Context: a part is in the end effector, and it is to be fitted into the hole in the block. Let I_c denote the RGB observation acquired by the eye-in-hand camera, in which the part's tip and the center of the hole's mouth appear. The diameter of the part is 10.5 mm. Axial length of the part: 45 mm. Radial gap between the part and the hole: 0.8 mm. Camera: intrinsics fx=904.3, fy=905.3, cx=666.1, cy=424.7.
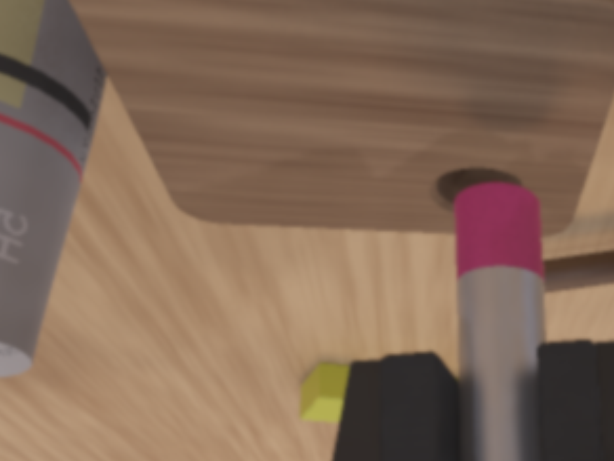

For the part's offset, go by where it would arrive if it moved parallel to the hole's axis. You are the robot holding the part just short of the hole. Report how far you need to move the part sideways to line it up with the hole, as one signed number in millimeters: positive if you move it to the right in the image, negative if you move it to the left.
-2.2 mm
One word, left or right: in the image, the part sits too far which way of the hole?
right
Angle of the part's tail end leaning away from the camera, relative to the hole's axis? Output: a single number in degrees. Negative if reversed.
0
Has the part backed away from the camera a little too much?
No
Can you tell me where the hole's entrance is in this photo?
(480, 193)
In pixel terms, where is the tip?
(497, 201)
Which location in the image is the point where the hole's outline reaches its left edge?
(436, 193)
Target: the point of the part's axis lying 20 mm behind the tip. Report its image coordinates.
(502, 353)
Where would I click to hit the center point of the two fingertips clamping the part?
(505, 378)
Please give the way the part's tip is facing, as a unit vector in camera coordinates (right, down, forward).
[-0.08, -0.97, 0.25]
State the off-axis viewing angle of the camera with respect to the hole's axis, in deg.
61
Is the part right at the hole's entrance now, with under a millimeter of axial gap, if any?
No
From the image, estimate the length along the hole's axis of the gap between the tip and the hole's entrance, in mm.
8.9
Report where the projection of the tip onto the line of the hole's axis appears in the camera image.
(481, 251)
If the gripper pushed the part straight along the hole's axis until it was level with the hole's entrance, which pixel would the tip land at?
(495, 139)
